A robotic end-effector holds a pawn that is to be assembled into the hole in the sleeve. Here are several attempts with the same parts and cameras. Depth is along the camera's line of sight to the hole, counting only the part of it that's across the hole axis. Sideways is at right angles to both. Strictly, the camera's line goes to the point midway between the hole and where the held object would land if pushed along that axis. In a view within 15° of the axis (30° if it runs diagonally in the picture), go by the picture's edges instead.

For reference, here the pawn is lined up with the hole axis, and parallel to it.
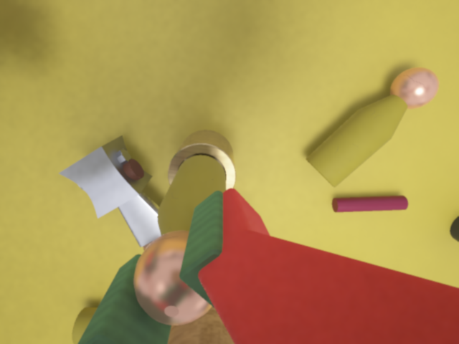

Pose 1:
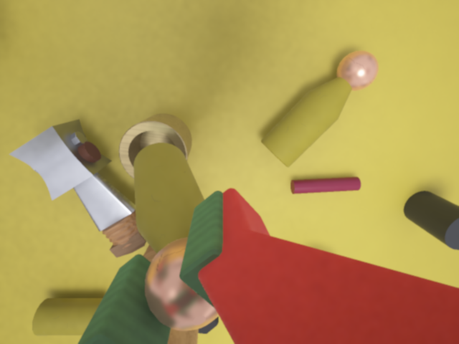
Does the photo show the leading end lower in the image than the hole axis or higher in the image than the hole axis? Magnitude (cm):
Lower, 0.17 cm

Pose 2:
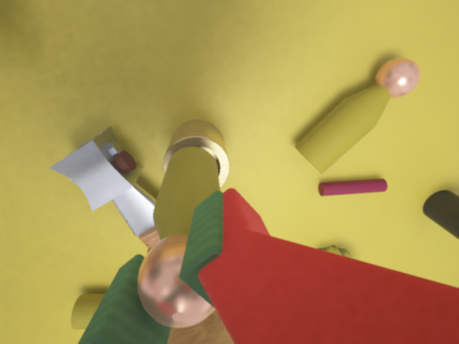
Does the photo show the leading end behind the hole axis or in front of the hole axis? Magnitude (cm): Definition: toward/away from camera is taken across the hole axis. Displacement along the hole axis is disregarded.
In front, 0.16 cm

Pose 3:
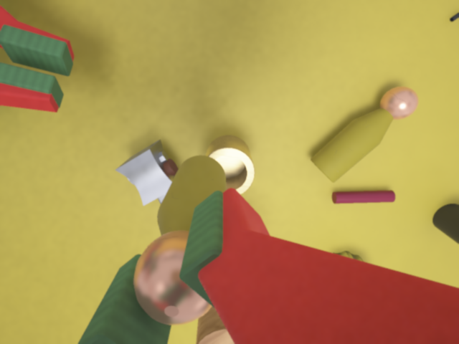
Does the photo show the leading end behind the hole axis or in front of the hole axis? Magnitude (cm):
In front, 0.77 cm

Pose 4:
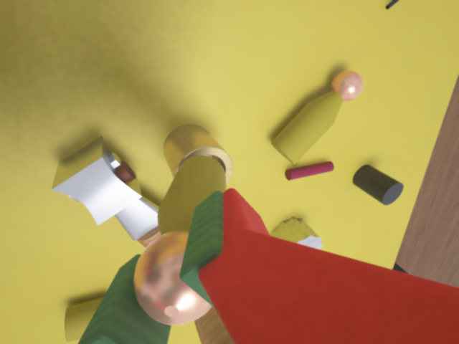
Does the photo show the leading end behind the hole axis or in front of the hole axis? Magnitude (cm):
In front, 0.82 cm

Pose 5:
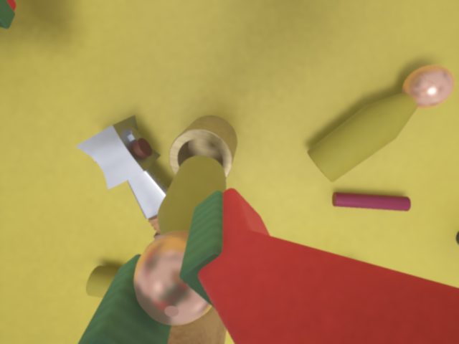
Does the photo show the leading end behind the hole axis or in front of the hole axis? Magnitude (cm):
Behind, 0.17 cm

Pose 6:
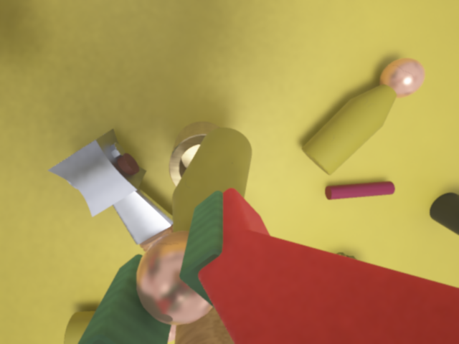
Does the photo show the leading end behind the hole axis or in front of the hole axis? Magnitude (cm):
In front, 0.62 cm

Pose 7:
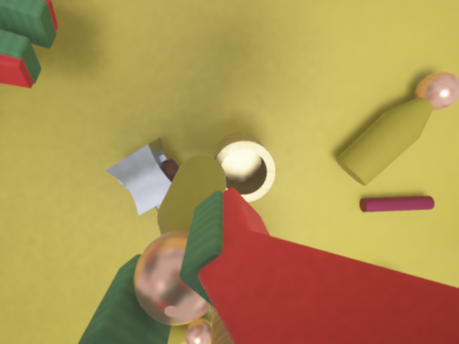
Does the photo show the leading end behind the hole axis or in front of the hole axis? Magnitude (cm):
Behind, 0.03 cm
